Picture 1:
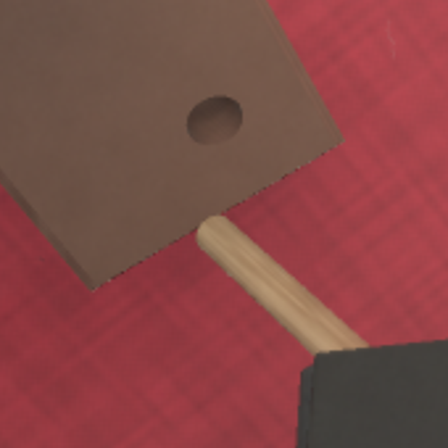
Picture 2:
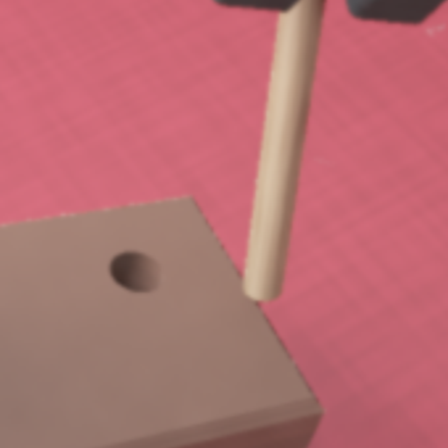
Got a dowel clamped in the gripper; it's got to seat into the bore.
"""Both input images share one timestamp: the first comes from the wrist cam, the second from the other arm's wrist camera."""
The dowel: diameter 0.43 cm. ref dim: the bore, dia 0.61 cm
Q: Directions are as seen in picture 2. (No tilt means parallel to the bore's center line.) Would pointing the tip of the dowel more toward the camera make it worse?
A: Yes

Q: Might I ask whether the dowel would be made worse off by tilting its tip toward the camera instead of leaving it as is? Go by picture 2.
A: Yes

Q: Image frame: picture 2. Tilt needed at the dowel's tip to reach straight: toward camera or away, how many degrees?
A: Away, 9°

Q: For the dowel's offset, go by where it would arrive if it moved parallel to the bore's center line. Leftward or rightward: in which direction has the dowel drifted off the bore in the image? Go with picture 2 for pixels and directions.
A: Rightward

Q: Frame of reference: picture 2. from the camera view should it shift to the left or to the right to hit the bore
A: to the left

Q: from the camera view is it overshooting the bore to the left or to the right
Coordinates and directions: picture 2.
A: to the right

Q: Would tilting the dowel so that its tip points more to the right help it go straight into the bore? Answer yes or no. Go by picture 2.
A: no

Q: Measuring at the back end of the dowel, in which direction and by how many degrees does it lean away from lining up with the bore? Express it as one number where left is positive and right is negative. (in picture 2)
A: +11°

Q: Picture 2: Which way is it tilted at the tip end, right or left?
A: right
